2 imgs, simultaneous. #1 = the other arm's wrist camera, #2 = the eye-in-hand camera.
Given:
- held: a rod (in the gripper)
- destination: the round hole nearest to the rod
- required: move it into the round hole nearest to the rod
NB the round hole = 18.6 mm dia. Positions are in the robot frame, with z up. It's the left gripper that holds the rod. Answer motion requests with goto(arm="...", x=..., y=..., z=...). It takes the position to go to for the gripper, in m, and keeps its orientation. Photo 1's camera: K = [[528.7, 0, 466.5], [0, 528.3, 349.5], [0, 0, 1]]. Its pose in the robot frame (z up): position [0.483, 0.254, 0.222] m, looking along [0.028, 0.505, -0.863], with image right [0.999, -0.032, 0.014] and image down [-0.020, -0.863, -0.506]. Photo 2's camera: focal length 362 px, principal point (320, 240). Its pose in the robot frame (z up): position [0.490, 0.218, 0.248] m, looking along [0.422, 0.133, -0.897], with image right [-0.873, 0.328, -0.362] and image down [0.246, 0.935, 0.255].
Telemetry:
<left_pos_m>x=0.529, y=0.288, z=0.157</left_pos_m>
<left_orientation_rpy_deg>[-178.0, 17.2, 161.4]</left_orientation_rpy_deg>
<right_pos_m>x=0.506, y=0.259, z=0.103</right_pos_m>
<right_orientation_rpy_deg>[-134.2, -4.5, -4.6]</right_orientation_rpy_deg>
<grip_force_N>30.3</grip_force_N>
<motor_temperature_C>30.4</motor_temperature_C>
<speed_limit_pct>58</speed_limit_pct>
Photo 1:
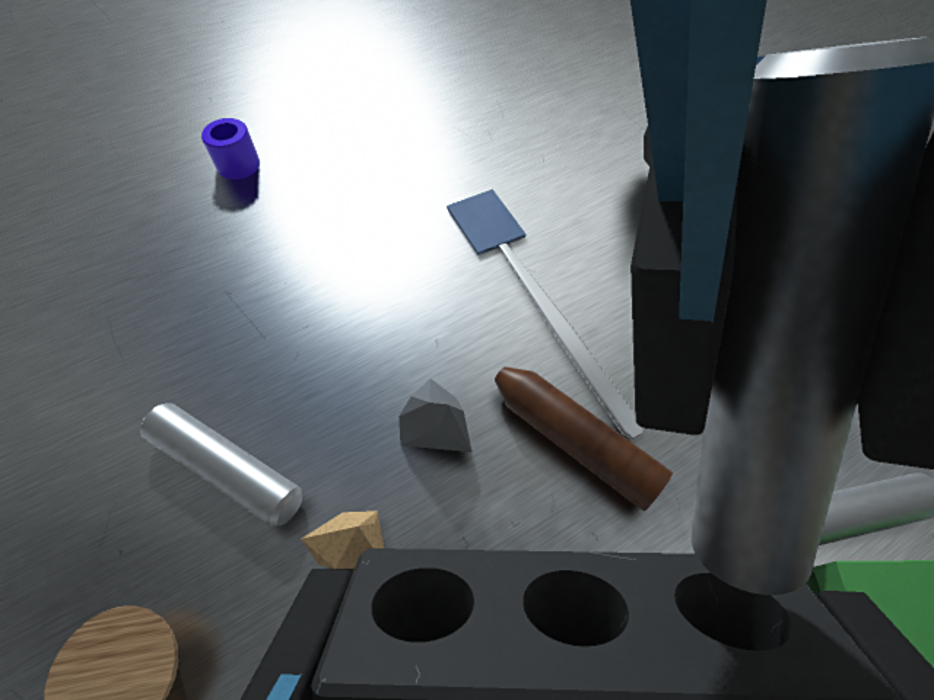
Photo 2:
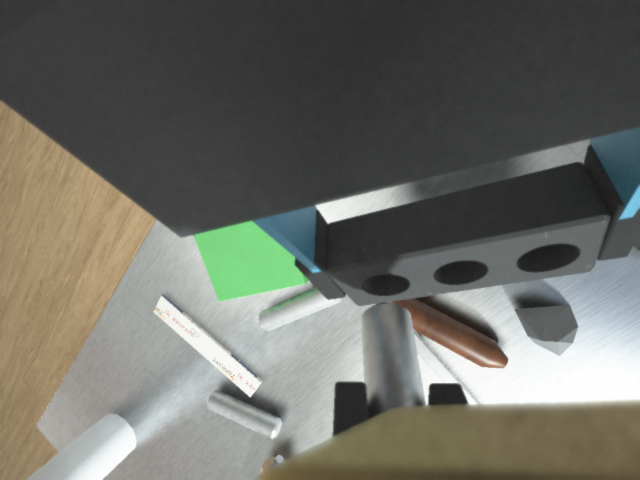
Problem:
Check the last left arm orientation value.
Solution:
[-178.0, 17.2, 161.4]
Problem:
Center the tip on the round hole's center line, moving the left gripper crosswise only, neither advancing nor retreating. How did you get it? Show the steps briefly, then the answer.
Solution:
Now at x=0.529, y=0.288, z=0.157
Move by x=0.000, y=0.002, z=-0.001
x: 0.529 + 0.000 = 0.529
y: 0.288 + 0.002 = 0.290
z: 0.157 - 0.001 = 0.156
=> goto(arm="left", x=0.529, y=0.290, z=0.156)
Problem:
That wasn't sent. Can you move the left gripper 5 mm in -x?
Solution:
goto(arm="left", x=0.524, y=0.288, z=0.157)
